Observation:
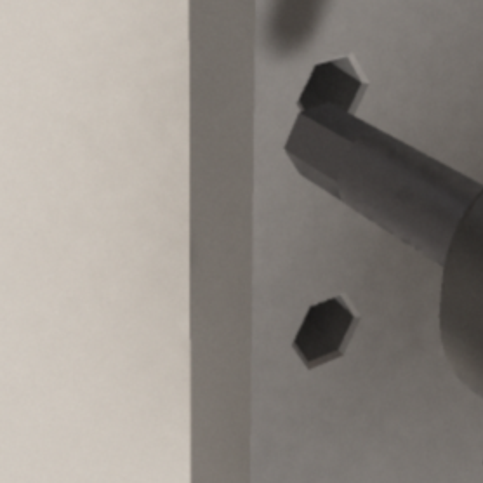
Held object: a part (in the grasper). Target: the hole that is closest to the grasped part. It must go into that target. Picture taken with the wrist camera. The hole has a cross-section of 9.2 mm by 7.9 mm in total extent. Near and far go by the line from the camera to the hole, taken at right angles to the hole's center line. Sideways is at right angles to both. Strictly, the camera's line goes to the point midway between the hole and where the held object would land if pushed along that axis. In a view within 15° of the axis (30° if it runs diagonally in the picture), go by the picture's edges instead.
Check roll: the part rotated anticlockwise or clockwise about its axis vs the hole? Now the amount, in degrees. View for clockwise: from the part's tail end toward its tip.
0°
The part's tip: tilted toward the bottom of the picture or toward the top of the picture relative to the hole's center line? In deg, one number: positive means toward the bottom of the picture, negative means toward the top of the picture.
+5
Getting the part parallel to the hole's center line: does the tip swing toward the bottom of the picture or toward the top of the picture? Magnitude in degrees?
Up, 5°
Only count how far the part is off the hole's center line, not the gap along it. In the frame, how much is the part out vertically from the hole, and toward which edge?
5.3 mm, toward the bottom edge
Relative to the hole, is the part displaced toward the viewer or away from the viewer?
Toward the viewer
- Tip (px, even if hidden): (312, 136)
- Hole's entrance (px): (333, 93)
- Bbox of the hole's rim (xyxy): [302, 59, 363, 127]
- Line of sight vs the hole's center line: 42°
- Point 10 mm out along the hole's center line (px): (383, 127)
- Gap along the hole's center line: 9.2 mm
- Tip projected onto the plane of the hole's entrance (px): (268, 103)
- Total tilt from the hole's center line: 5°
